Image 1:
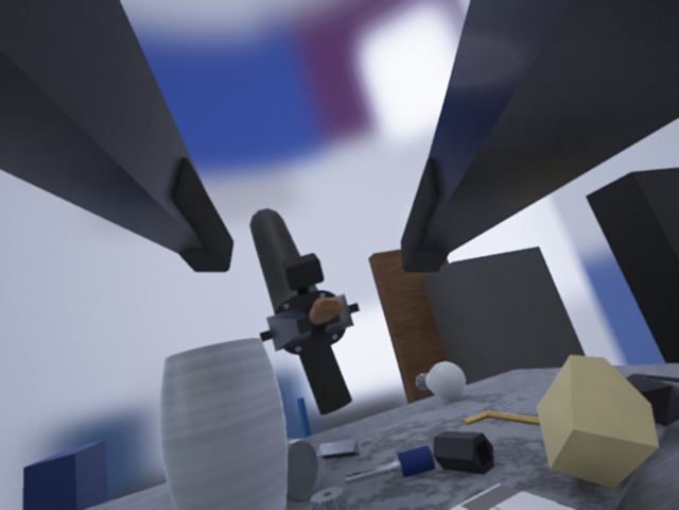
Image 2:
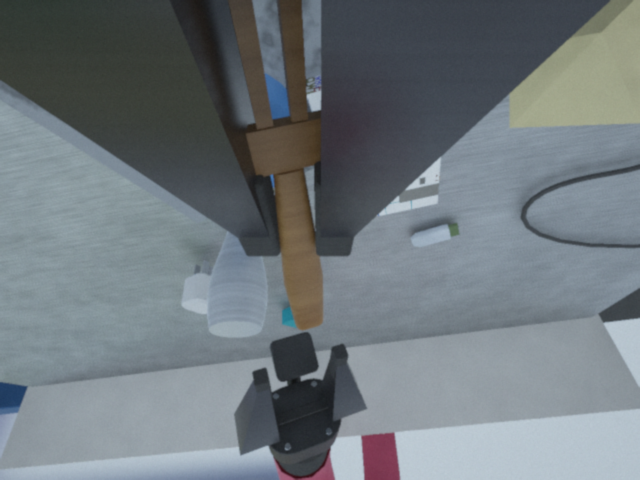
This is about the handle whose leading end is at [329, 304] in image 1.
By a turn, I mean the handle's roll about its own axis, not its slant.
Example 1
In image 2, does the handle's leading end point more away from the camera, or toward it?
away
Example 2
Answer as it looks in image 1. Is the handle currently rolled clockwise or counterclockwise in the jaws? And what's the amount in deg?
clockwise, 16°
